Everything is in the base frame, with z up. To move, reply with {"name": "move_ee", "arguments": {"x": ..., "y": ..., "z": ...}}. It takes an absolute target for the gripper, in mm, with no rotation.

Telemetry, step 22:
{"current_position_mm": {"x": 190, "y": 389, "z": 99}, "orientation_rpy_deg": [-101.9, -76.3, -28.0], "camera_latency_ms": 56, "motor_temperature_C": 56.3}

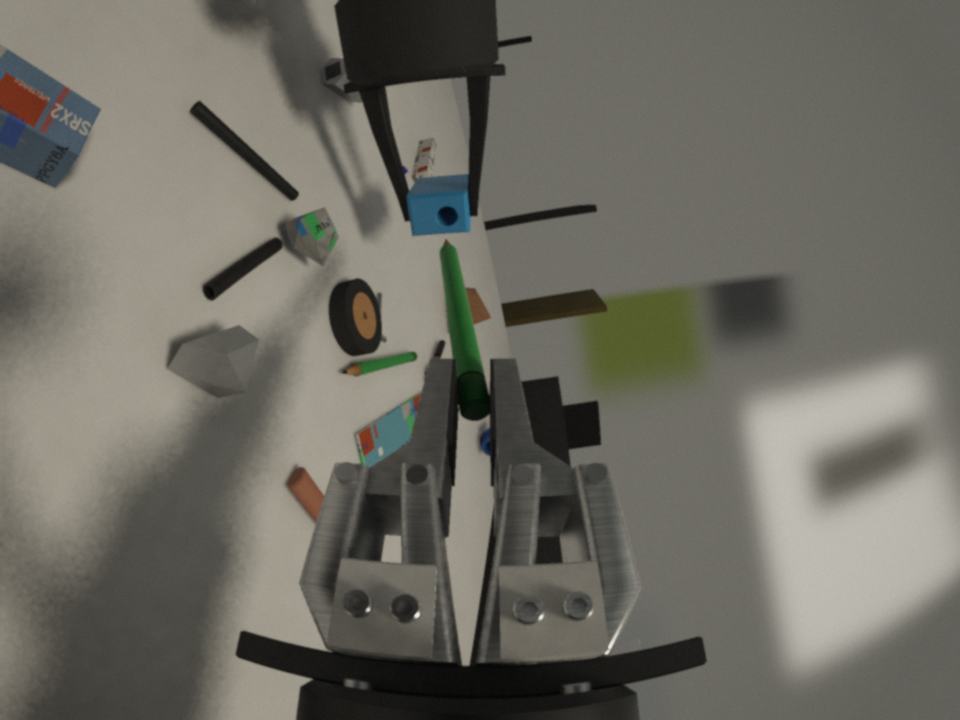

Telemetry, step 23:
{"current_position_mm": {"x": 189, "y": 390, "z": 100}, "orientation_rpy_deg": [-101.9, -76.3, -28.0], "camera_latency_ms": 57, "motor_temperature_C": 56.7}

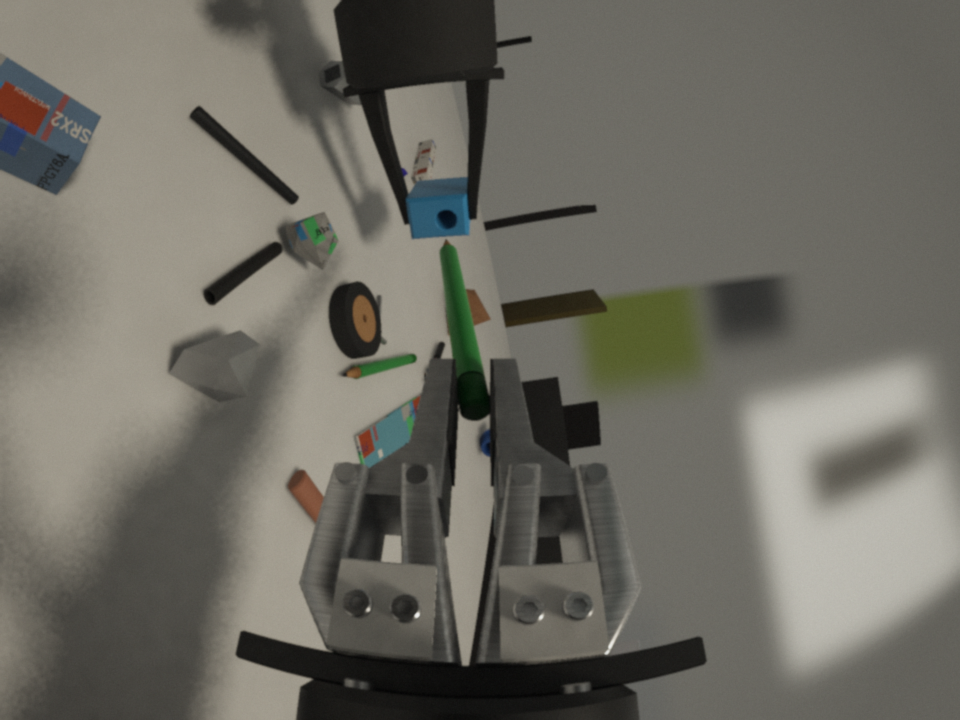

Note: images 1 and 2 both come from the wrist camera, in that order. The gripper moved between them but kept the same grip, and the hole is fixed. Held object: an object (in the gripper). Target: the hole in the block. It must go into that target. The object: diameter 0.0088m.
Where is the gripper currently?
{"x": 189, "y": 390, "z": 100}
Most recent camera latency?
57 ms
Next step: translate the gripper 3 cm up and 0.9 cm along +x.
{"name": "move_ee", "arguments": {"x": 198, "y": 390, "z": 130}}
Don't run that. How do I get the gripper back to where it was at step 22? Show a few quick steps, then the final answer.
Now at {"x": 189, "y": 390, "z": 100}
Move by {"x": 1, "y": -1, "z": -1}
x: 189 + 1 = 190
y: 390 - 1 = 389
z: 100 - 1 = 99
=> {"name": "move_ee", "arguments": {"x": 190, "y": 389, "z": 99}}
